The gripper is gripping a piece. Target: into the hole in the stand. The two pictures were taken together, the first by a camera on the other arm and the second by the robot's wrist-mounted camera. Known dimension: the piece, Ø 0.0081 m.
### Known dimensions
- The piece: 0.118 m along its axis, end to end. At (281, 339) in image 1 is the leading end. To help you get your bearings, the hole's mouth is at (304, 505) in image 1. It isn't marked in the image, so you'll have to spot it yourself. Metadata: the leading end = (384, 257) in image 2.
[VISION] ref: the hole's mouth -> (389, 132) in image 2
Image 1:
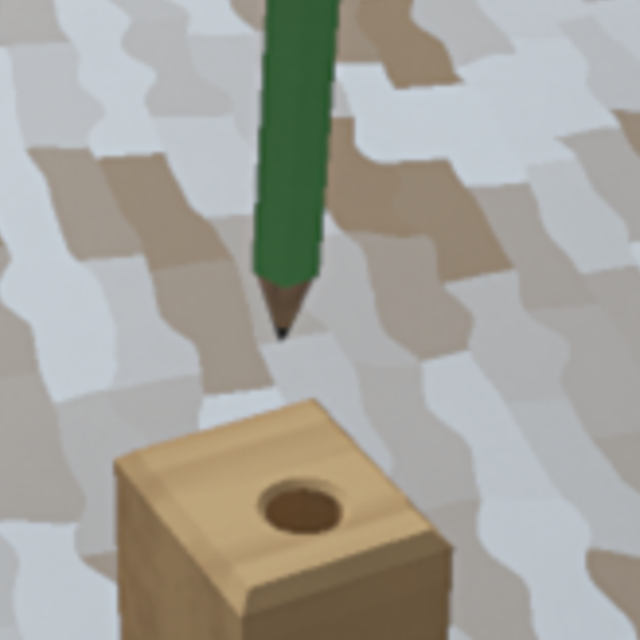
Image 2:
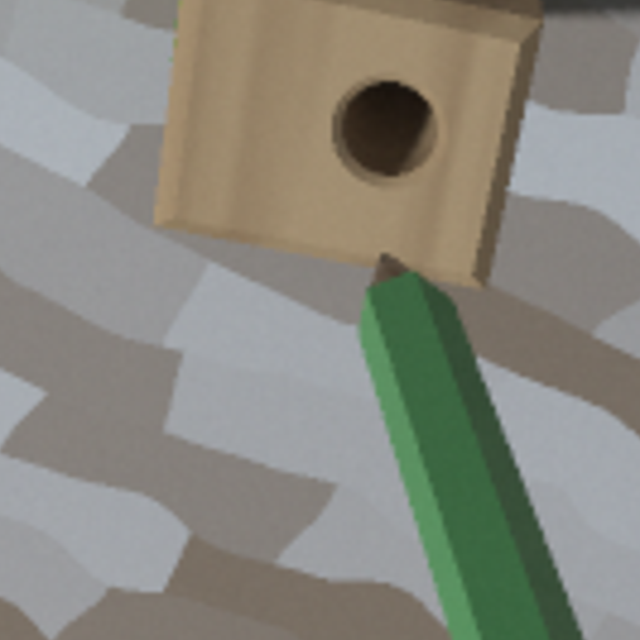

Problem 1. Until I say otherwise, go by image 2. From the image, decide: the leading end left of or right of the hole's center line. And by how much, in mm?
0.4 mm left
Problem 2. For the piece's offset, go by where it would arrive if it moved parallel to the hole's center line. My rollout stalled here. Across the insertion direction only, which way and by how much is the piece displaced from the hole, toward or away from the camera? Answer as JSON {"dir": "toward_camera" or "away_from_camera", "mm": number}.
{"dir": "away_from_camera", "mm": 3.0}
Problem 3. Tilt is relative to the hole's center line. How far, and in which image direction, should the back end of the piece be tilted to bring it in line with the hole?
9° to the left
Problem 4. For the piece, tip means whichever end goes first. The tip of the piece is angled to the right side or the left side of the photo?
It is angled to the left side.
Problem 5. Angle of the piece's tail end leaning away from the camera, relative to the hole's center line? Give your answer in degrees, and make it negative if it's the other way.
4
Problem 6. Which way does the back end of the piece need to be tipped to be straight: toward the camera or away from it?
The back end needs to be tipped toward the camera.
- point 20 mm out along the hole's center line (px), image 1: (306, 353)
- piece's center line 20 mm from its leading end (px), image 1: (290, 192)
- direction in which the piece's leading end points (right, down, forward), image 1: [-0.09, 0.75, 0.65]
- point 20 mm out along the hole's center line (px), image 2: (390, 211)
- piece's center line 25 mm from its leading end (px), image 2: (435, 402)
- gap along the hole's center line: 22.7 mm
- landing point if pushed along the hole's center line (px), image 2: (384, 165)
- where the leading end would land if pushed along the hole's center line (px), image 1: (279, 514)
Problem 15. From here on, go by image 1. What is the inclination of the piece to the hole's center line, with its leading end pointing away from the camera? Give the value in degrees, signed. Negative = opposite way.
9
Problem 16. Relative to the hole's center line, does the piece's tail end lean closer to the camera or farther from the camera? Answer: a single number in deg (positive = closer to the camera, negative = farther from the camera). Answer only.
9
